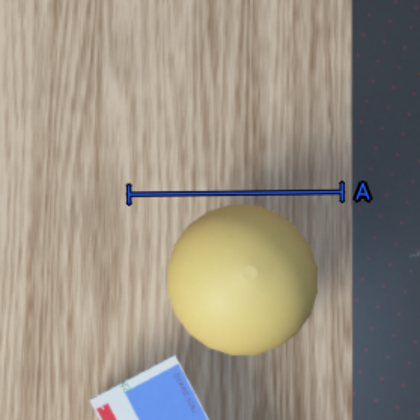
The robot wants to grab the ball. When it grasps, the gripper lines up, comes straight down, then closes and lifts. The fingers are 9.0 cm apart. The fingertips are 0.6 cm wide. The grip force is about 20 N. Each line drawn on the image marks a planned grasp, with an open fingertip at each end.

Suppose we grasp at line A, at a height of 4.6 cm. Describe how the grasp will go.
The fingers miss it, and close on air.
